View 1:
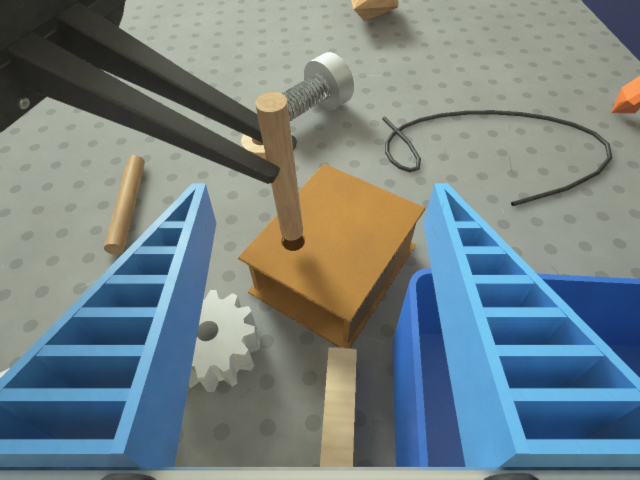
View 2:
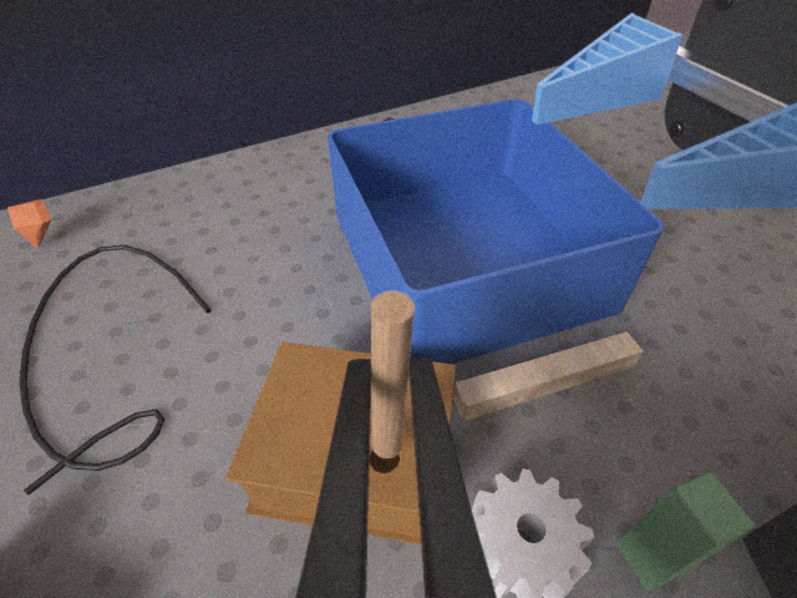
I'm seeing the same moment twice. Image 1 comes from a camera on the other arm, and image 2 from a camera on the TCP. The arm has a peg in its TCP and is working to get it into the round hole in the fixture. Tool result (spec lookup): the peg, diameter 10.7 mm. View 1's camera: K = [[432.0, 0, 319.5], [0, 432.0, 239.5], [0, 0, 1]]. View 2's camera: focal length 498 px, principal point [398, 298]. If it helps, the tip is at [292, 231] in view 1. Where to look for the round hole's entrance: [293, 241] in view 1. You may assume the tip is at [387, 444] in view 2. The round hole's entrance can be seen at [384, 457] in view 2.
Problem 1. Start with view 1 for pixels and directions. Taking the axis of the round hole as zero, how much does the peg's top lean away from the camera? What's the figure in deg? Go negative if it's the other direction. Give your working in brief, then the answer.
Tip at [292, 231]
50 mm back along its center line: [279, 154]
If it were straight, that would be at [282, 151]
The difference has a component of 2.4 px toward the camera
At about 1.77 px/mm, that's 2.4 / 1.77 = 1.4 mm
Its top leans asin(1.4 / 50) = 2° that way, so its tip points away from the camera
=> -2
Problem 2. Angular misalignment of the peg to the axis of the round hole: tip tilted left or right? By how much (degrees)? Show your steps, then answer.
Tip at [292, 231]
50 mm back along its center line: [279, 154]
If it were straight, that would be at [282, 151]
The difference has a component of 3.6 px left
At about 2.62 px/mm, that's 3.6 / 2.62 = 1.4 mm
Its top leans asin(1.4 / 50) = 2° that way, so its tip points right
=> right, 2°
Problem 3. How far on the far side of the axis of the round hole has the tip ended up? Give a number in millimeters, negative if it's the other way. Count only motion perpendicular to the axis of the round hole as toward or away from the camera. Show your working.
View 1: tip at [292, 231], round hole at [293, 241]
View 2: tip at [387, 444], round hole at [384, 457]
Let g be the gap along the axis, d the offset away from view 1's camera, and s the offset to the right in view 1
s ≈ -0.2 mm
In view 1 it looks 4.8 mm out along the axis: 0.6 g + 0.8 d = 4.8
In view 2 it looks 4.4 mm out along the axis: 0.43 g - 0.41 d + 0.81 s = 4.4
Solving: g = 9.5 mm, d = -1.1 mm
=> -1.1
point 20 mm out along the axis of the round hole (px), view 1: [290, 215]
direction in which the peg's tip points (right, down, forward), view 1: [0.04, 0.57, 0.82]
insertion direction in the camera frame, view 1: [0.02, 0.60, 0.80]
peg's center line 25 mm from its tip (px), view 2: [388, 408]
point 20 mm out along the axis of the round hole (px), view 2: [383, 431]
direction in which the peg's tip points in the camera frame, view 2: [-0.04, 0.67, 0.74]
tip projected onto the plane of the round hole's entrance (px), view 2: [387, 456]
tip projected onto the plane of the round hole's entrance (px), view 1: [293, 243]
